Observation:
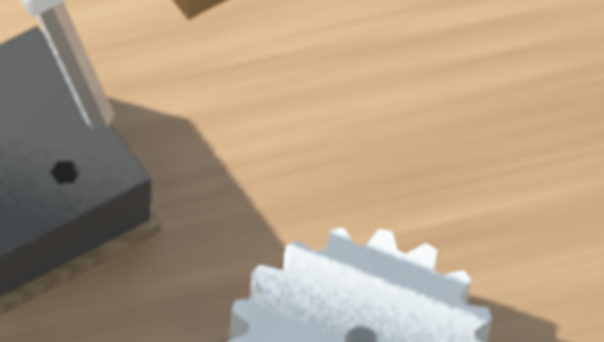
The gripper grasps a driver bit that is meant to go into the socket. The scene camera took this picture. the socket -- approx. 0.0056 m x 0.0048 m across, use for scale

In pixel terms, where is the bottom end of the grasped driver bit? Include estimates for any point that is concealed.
x=100, y=117
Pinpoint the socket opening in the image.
x=65, y=172
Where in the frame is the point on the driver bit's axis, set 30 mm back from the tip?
x=57, y=24
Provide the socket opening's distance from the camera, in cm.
65.0 cm
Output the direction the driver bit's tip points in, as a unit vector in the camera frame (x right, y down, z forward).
[0.29, 0.44, 0.85]
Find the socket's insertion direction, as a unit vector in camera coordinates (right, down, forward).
[0.04, 0.48, 0.87]
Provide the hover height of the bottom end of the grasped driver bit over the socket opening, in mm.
12 mm
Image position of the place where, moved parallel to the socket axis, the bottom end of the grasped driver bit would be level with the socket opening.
x=99, y=154
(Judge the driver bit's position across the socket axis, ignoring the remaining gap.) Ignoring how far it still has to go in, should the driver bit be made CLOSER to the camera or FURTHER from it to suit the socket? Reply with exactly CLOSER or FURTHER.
CLOSER
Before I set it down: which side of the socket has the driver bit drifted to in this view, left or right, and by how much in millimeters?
Right, 6 millimeters
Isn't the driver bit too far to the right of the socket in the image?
Yes
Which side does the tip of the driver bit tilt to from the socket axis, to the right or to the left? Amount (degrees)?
right, 14 deg
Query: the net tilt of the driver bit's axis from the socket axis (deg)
15 deg
